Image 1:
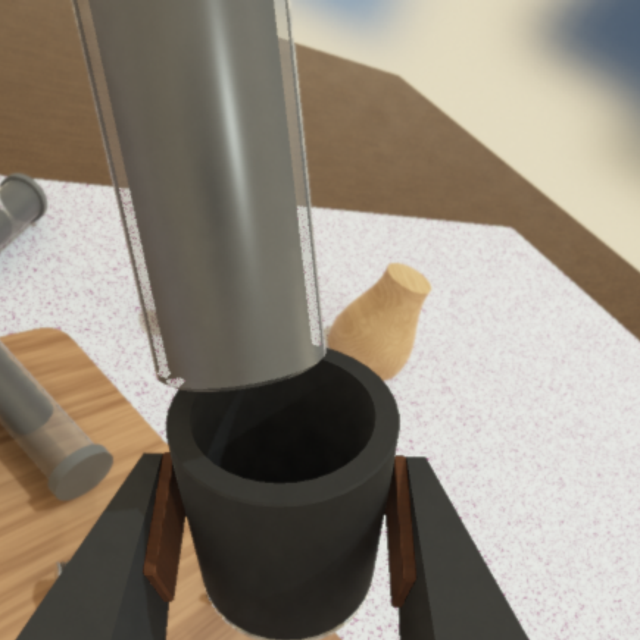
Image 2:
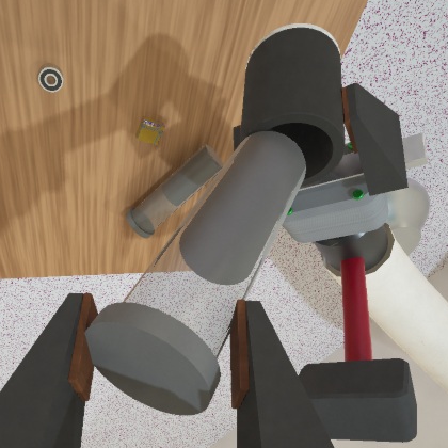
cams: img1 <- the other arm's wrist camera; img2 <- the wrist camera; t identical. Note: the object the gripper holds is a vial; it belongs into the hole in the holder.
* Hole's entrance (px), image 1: (282, 411)
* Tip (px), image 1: (242, 367)
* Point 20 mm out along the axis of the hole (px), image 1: (279, 313)
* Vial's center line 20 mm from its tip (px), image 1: (222, 243)
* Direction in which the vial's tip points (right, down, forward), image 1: [0.13, 0.91, 0.39]
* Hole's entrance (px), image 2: (289, 155)
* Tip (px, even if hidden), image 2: (269, 166)
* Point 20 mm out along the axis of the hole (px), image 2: (289, 195)
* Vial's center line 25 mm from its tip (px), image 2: (248, 199)
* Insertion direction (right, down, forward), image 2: [0.13, -0.91, 0.40]
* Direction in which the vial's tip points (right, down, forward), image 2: [0.43, -0.68, 0.59]
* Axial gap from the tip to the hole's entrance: 7 mm
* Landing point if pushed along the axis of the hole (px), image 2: (269, 153)
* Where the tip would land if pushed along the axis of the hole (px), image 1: (245, 395)

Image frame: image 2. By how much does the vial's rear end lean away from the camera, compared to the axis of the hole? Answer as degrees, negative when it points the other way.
-20

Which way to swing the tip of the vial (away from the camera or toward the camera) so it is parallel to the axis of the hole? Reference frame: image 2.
Toward

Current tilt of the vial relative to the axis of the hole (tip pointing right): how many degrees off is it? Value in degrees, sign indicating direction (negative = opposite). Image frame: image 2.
+15

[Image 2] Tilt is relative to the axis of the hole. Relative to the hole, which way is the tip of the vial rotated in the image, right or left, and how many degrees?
Right, 15 degrees

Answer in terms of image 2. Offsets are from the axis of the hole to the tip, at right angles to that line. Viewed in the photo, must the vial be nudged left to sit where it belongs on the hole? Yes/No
No

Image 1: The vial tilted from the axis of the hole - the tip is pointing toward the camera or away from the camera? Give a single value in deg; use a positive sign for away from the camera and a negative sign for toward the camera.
-24

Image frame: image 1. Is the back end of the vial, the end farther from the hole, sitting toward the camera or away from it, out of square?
Away from it
